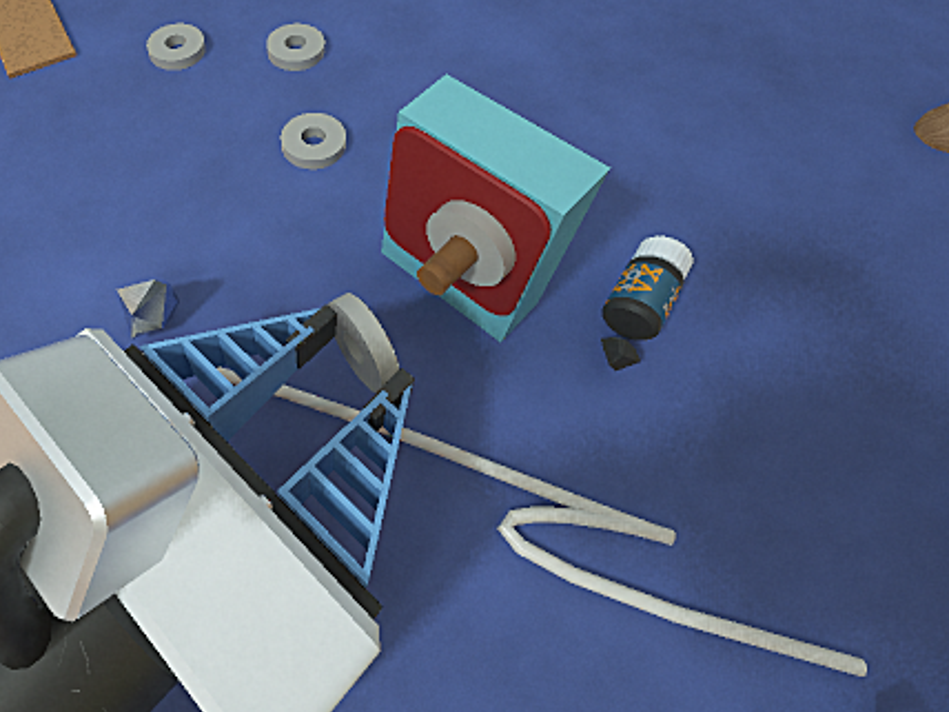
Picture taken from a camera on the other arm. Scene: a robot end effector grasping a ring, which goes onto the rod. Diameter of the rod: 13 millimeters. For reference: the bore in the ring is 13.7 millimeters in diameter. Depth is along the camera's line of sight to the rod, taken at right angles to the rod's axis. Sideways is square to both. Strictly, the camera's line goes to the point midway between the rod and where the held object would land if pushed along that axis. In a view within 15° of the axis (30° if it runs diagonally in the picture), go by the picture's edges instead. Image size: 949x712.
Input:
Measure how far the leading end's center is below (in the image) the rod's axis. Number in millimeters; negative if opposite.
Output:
-0.3

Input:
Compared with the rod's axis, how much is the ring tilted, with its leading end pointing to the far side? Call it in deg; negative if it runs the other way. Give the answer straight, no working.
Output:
-5

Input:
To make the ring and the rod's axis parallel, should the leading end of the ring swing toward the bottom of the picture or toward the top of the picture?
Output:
Up
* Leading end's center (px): x=371, y=337
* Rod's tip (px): x=430, y=281
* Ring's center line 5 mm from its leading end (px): x=359, y=344
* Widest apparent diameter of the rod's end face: 35 px
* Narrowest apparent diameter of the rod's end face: 17 px
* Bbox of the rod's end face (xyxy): [416, 268, 444, 295]
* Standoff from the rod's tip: 33.5 mm
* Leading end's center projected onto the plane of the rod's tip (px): x=430, y=280
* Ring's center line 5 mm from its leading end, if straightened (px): x=361, y=346
